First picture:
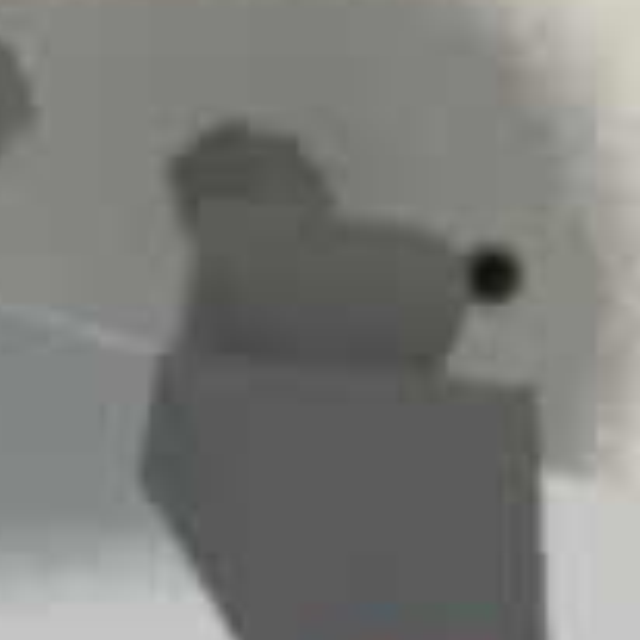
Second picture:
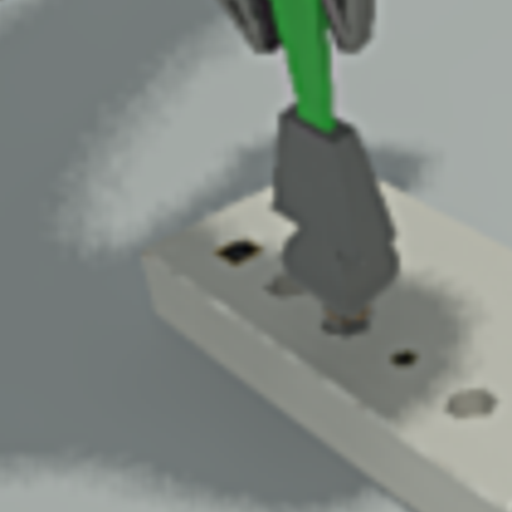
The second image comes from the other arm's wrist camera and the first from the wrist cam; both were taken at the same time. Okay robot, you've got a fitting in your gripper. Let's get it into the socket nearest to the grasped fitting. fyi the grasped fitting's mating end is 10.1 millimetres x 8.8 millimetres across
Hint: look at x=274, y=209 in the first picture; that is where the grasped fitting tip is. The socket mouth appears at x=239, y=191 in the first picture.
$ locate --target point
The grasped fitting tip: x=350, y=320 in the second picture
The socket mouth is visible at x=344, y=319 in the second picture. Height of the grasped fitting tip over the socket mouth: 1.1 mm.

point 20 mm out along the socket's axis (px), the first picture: x=240, y=303
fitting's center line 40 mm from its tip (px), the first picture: x=378, y=564
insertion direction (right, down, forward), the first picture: [-0.12, -0.61, 0.78]
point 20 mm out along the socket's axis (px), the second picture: x=329, y=235
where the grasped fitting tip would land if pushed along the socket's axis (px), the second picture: x=351, y=324
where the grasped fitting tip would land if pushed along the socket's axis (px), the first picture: x=274, y=203

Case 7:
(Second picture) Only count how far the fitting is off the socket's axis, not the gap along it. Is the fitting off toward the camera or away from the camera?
toward the camera

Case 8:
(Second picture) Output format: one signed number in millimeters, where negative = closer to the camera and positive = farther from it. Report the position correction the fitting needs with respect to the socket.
2

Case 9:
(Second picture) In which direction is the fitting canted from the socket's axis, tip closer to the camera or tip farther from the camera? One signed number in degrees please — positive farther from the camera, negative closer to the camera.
13

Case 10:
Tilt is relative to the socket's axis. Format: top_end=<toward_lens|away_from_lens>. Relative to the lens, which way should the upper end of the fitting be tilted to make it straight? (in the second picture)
top_end=away_from_lens

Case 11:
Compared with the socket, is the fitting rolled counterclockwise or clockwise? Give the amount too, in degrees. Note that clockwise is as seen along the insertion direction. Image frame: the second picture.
counterclockwise, 8 deg

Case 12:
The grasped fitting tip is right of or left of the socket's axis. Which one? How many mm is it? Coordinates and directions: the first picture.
right, 3 mm

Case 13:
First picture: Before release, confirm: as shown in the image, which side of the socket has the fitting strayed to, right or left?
Right

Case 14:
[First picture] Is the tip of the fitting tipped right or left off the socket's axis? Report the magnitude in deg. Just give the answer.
left, 8 deg
